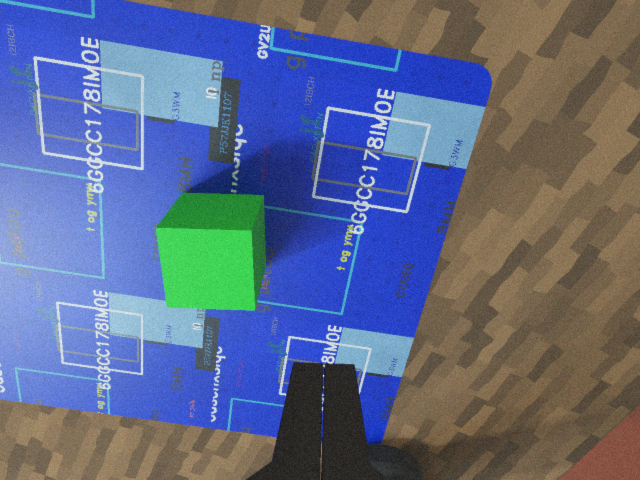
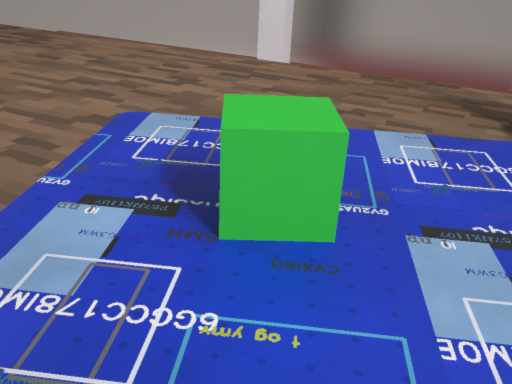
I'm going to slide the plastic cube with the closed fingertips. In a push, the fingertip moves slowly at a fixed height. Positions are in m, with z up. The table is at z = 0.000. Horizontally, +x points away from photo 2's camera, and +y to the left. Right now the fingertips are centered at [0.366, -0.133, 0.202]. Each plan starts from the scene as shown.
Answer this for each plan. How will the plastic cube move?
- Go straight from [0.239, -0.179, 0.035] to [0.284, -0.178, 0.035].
It slides, and turns clockwise by about 15° (seen from above).
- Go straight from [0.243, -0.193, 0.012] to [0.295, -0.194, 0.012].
It slides along with almost no turn.
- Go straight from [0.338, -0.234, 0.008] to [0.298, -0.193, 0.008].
It slides along with almost no turn.
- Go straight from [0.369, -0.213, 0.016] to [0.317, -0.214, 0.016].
It slides, and turns clockwise by about 35° (seen from above).
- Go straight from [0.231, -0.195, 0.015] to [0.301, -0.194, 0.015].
It slides along with almost no turn.
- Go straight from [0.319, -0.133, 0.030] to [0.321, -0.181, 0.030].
It slides, and turns clockwise by about 15° (seen from above).
